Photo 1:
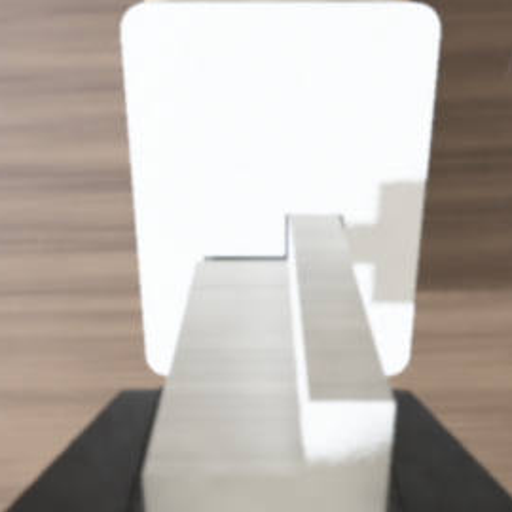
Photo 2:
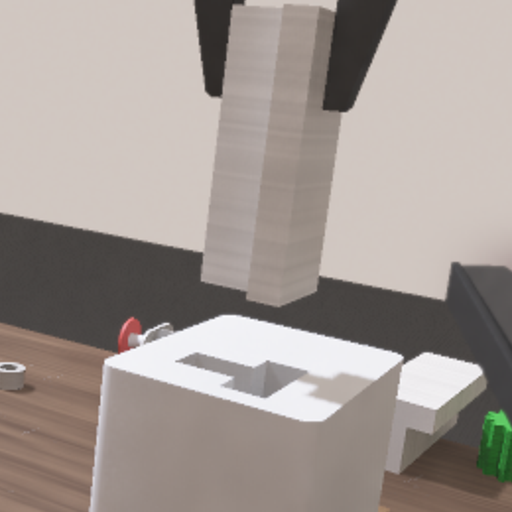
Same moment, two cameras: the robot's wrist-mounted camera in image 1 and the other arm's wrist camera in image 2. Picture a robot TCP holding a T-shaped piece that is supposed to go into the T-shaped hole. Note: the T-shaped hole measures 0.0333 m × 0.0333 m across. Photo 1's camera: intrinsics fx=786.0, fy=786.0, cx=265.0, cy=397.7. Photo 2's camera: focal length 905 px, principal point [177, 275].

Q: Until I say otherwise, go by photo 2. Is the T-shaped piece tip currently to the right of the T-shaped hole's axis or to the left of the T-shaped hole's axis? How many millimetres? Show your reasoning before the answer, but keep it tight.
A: Leading end at [252, 288], T-shaped hole at [235, 370]
Gap along the axis ≈ 22.7 mm
Pushed straight in, it lands at [242, 362]
Its miss has a component of 5.6 px right
Scale that way ≈ 3.43 px/mm
Offset = 5.6 / 3.43 = 1.6 mm
Final answer: Right, 1.6 mm

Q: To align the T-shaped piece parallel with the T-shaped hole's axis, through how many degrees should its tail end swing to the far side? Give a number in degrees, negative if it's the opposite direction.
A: 0

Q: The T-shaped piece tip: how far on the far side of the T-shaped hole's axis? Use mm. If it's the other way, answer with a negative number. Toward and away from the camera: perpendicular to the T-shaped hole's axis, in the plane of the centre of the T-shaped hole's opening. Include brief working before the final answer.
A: Photo 2: leading end at [252, 288], T-shaped hole at [235, 370]
Photo 1: leading end at [265, 282], T-shaped hole at [272, 282]
Let g be the gap along the axis, d the offset away from photo 2's camera, and s the offset to the right in photo 2
s ≈ 1.6 mm
In photo 2 it looks 24.0 mm out along the axis: 0.96 g + 0.3 d = 24.0
In photo 1 it looks 0.1 mm out along the axis: 0.34 g - 0.87 d - 0.34 s = 0.1
Solving: g = 22.5 mm, d = 8.0 mm
Final answer: +8.0

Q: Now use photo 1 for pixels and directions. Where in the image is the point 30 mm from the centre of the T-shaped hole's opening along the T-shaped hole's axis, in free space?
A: [273, 332]

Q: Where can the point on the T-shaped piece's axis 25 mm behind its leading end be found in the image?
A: [265, 330]

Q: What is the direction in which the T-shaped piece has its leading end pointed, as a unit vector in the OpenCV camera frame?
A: [0.00, -0.48, 0.88]

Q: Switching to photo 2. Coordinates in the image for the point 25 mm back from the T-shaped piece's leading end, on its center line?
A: [262, 203]

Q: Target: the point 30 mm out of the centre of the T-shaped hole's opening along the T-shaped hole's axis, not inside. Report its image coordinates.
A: [248, 268]

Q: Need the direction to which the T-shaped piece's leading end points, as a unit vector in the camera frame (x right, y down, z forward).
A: [-0.11, 0.97, 0.20]

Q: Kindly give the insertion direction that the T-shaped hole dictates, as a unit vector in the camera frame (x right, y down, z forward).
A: [-0.11, 0.97, 0.20]

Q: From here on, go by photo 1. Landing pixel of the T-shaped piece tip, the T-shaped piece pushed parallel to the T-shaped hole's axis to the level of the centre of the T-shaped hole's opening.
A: [265, 249]
